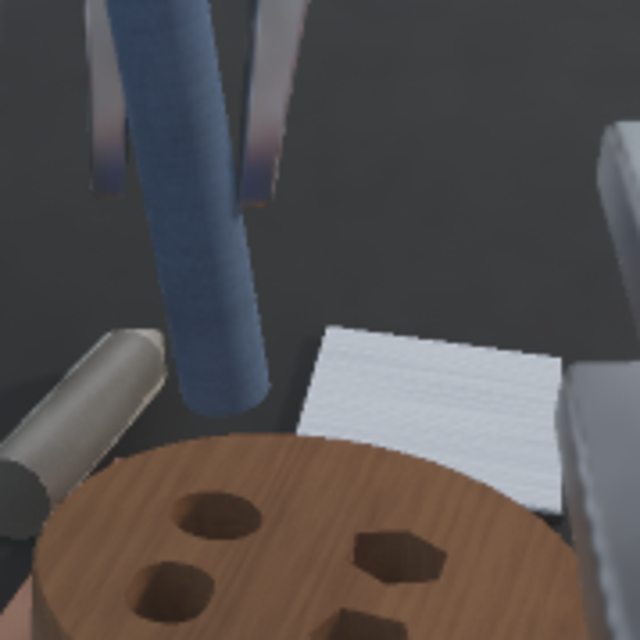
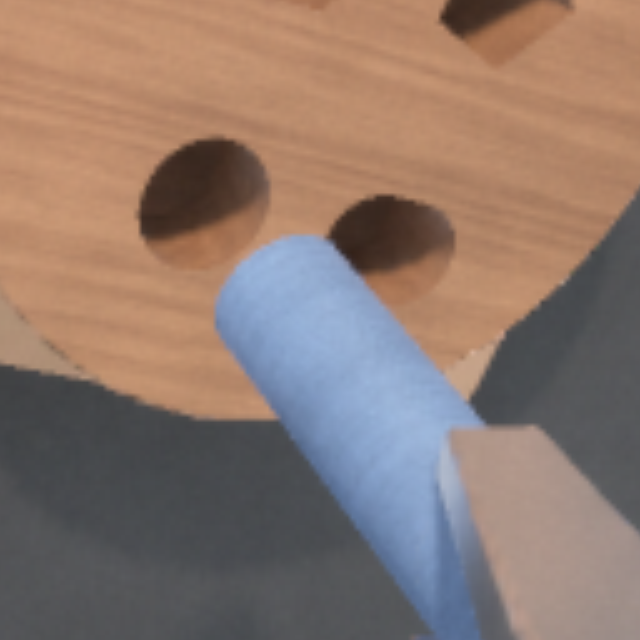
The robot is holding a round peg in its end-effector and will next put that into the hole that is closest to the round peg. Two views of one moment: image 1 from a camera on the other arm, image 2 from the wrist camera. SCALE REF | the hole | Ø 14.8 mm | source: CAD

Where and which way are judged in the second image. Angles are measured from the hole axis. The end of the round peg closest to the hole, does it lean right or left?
It leans left.
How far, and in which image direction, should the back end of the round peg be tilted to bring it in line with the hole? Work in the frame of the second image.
8.5° to the left
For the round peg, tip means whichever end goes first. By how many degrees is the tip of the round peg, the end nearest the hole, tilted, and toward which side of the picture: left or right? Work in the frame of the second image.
8.5° to the left
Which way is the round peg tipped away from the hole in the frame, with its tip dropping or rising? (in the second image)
rising
